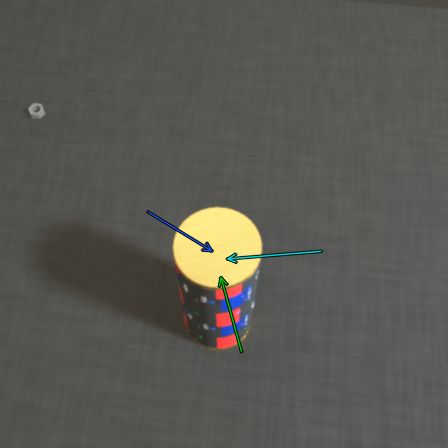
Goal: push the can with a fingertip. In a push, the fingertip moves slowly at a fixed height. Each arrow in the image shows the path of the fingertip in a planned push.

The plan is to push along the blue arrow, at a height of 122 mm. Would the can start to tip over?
Yes.

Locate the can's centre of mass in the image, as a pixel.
(218, 286)
